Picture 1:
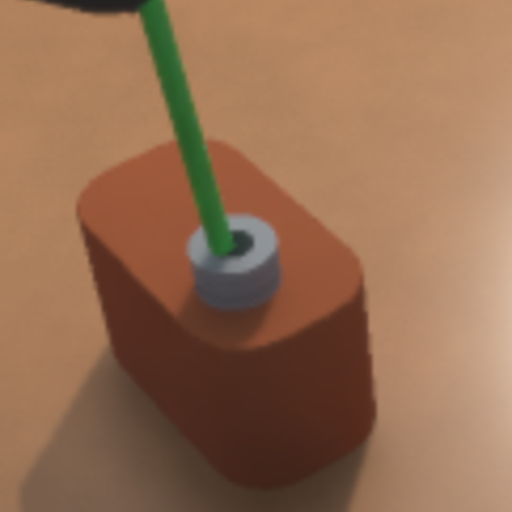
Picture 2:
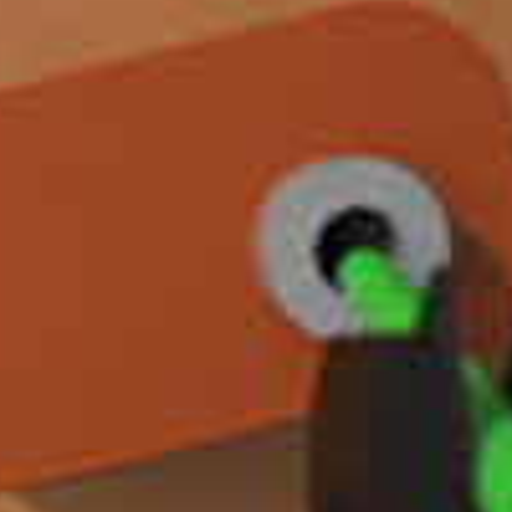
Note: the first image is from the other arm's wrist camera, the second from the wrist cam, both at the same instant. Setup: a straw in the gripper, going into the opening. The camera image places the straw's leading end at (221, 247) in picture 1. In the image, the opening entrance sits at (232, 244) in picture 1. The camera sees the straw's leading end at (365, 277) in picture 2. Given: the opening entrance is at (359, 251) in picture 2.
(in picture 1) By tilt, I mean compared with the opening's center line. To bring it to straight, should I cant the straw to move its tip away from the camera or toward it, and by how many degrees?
Tip away from the camera, 4°

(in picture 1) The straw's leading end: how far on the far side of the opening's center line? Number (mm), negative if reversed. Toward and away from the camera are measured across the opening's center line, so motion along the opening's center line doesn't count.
-1

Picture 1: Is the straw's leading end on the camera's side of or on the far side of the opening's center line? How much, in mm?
1 mm to the camera's side

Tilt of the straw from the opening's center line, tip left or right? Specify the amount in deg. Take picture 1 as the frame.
5° right

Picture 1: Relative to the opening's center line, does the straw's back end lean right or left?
left
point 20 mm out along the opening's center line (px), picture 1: (215, 142)
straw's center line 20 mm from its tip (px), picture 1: (191, 143)
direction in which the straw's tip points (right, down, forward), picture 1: [0.17, 0.69, 0.71]
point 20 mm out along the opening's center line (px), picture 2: (415, 270)
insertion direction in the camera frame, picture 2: [-0.03, -0.02, 1.00]
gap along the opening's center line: 0 mm
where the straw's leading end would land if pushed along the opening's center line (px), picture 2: (364, 276)
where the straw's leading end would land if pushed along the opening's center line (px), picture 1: (222, 249)

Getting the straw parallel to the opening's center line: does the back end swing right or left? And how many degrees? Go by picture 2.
5° right
